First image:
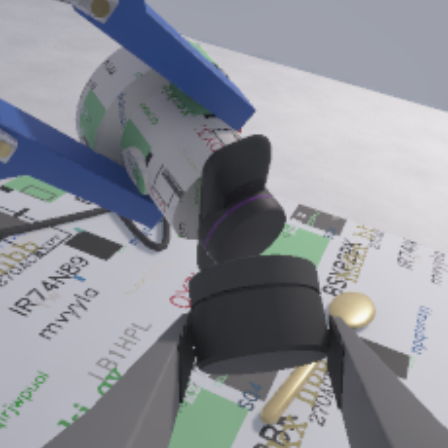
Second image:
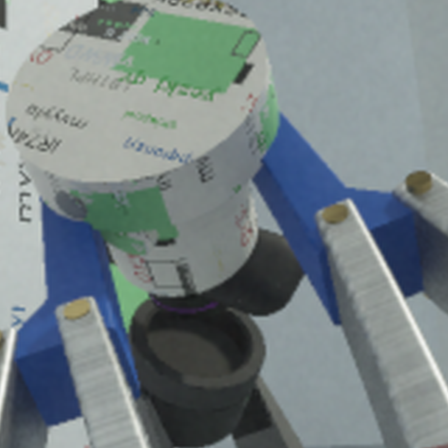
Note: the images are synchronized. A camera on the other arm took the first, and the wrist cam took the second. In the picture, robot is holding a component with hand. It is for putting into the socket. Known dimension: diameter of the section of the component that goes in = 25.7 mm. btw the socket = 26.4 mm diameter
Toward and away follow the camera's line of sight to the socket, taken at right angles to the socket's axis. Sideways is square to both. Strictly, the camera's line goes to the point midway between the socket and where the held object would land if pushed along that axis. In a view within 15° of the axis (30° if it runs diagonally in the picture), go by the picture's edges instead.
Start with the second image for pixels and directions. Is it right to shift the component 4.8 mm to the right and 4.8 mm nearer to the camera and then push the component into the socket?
Not yet. Tilt the component's tail end 20° to the right and 19° further from the camera, pivoting on its tip. Then make that move, and guide it straight in.
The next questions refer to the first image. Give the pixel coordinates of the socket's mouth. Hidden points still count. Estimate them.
[251, 277]
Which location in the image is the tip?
[251, 239]
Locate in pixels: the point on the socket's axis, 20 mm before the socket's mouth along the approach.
[242, 211]
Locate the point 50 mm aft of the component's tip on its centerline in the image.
[169, 133]
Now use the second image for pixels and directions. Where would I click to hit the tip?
[197, 277]
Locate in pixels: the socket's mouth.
[199, 336]
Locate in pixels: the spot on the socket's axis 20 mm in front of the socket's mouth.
[219, 275]
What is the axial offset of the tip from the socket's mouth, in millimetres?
13.6 mm
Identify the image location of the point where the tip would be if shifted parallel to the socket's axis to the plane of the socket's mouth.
[184, 318]
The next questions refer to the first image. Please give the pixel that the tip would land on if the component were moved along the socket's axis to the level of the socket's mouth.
[257, 283]
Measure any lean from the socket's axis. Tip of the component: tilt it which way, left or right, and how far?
26° to the left
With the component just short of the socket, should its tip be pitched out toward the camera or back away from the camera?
Back away from the camera
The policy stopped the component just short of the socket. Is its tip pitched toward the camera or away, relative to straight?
Its tip is pitched toward the camera.
